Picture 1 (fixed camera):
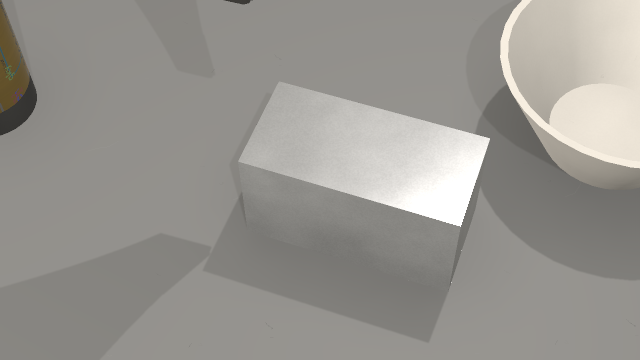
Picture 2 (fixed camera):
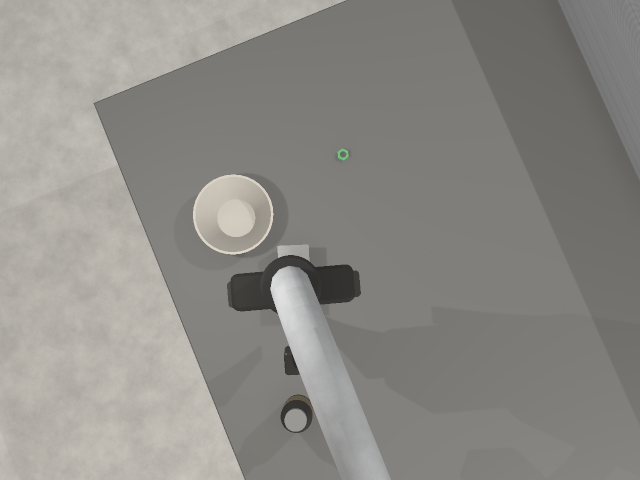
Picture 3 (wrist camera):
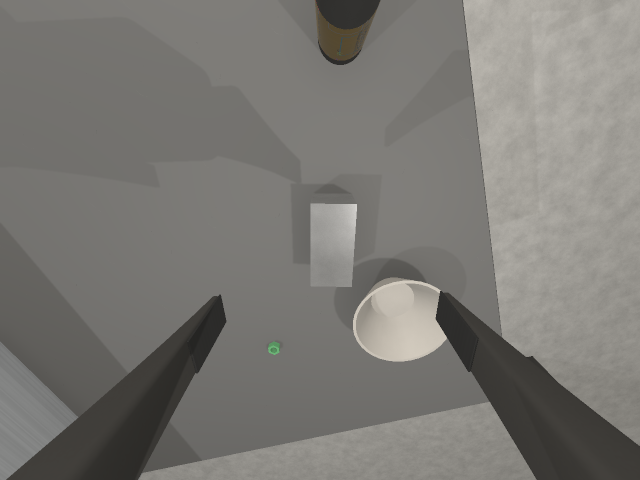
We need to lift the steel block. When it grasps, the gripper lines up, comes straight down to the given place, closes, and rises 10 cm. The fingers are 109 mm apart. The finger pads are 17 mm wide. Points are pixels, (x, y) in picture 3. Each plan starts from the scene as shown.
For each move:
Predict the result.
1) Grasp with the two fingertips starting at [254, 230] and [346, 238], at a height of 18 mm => A finger hits the steel block on the way in.
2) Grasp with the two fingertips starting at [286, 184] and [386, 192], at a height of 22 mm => It slips out as the fingers close.
